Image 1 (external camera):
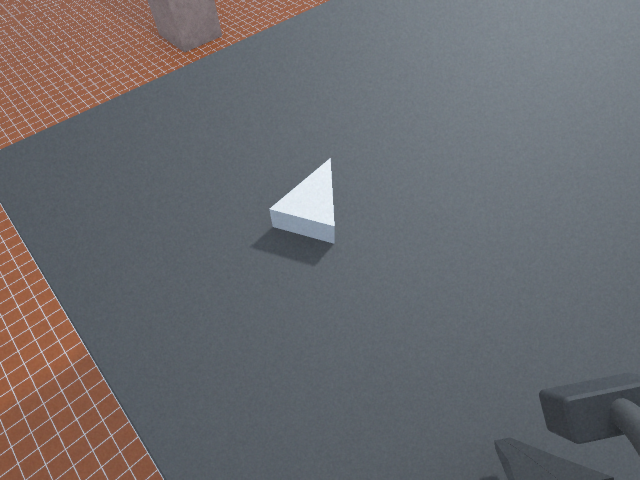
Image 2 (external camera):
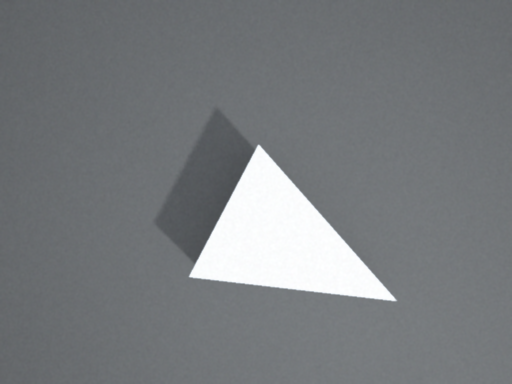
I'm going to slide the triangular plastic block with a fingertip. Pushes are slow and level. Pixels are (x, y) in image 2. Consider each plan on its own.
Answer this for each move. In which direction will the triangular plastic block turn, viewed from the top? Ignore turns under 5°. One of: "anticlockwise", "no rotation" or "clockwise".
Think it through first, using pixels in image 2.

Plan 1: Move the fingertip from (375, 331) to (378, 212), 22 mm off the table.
Center of mass: (279, 237)
Looking along the push, its line passes 52 mm right of the center of mass.
Pushing on the right turns it counterclockwise.
Answer: anticlockwise

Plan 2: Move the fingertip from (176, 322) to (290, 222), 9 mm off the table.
Center of mass: (279, 237)
Looking along the push, its line passes 2 mm left of the center of mass.
The fingertip meets that side 42° from head-on, so it slides along it, and the force ends up left of the center of mass.
That turns it clockwise.
Answer: clockwise

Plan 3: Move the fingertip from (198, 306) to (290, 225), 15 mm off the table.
Center of mass: (279, 237)
Looking along the push, its line passes 1 mm left of the center of mass.
The fingertip meets that side 42° from head-on, so it slides along it, and the force ends up left of the center of mass.
That turns it clockwise.
Answer: clockwise

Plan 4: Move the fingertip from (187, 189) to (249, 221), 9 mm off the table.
Center of mass: (279, 237)
The line of the push goes through the center of mass.
That leaves almost no lever to turn it.
Answer: no rotation
